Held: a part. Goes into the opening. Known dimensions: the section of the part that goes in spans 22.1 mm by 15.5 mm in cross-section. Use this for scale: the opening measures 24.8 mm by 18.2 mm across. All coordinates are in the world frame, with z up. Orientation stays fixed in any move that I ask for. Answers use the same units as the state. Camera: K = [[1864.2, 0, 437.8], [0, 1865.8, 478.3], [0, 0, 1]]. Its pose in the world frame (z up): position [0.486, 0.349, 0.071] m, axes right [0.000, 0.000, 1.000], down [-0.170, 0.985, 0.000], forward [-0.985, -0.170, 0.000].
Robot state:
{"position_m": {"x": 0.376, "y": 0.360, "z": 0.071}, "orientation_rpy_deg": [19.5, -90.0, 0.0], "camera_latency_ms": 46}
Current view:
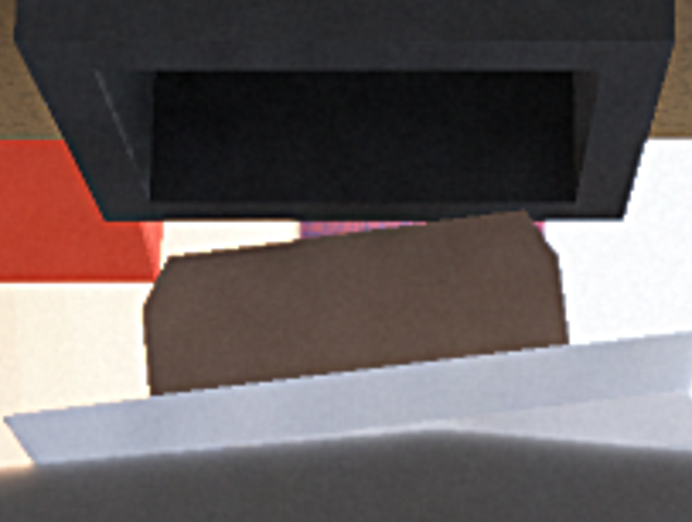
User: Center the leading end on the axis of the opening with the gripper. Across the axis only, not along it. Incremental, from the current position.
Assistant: {"x": 0.007, "y": 0.000, "z": 0.000}
